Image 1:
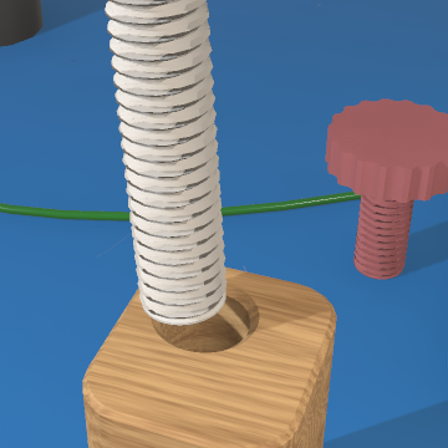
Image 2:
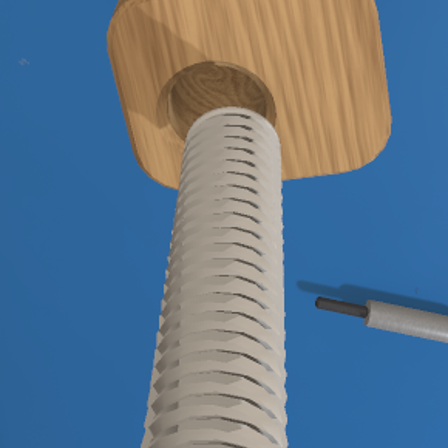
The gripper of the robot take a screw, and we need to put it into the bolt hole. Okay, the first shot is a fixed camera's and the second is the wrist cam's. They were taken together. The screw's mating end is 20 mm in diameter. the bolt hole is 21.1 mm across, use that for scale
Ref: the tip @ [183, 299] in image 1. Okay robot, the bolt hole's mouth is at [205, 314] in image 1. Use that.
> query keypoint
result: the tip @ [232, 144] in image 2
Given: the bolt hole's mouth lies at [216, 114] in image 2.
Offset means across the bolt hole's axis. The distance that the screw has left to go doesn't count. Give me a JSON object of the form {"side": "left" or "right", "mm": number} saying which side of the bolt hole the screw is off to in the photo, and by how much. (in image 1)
{"side": "left", "mm": 5}
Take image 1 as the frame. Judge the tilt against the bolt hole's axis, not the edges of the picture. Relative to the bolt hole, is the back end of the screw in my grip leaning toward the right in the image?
No
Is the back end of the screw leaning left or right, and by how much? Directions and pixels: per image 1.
Left, 3.6°
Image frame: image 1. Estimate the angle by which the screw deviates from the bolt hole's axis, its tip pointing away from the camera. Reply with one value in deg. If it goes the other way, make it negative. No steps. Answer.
-2.0
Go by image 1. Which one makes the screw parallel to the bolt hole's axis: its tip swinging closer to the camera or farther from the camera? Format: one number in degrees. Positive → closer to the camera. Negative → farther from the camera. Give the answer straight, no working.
-2.0
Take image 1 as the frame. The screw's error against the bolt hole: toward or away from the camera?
Toward
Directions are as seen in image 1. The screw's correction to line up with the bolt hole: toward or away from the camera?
Away
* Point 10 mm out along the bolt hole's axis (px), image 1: [205, 281]
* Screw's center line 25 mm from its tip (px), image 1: [175, 207]
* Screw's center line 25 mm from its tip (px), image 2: [227, 228]
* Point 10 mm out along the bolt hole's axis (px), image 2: [213, 140]
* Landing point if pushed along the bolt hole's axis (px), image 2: [233, 129]
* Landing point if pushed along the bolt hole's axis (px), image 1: [184, 319]
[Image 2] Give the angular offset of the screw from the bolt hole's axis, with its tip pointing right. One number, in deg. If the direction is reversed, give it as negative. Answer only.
-0.4
